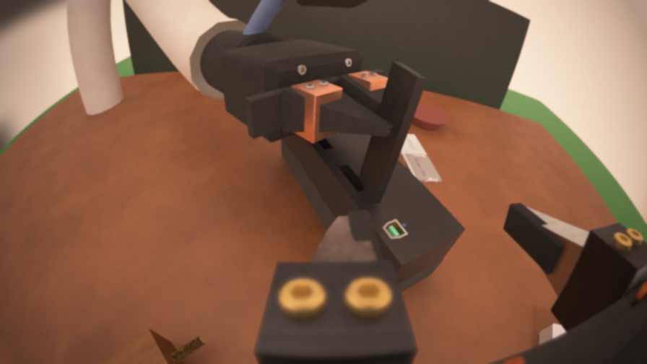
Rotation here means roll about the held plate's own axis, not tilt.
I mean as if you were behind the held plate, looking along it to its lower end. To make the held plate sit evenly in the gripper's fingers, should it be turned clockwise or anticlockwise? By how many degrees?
29 degrees anticlockwise
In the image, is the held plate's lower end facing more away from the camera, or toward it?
away
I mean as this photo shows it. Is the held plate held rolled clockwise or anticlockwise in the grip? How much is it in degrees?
29 degrees clockwise
